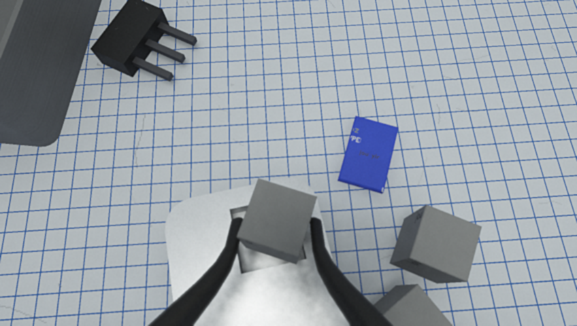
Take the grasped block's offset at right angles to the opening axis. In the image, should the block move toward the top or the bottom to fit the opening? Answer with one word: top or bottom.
bottom
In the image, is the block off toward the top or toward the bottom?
Top
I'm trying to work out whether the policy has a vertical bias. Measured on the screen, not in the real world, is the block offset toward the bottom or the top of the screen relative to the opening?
Top
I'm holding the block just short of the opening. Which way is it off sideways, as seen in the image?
Right.
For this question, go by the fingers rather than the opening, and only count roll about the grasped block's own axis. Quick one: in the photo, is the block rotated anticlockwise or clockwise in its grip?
It's rotated clockwise in its grip.
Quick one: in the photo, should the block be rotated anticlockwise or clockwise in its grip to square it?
It should be rotated anticlockwise in its grip.
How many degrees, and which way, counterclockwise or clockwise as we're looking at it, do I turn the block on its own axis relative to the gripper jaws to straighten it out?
18.0 degrees counterclockwise
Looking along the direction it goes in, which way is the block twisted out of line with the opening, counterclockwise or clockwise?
It's twisted 30.6° clockwise out of line.
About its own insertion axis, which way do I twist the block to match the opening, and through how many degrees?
Counterclockwise, through 30.6 degrees.
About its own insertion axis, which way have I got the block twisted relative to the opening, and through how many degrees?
Clockwise, through 30.6 degrees.
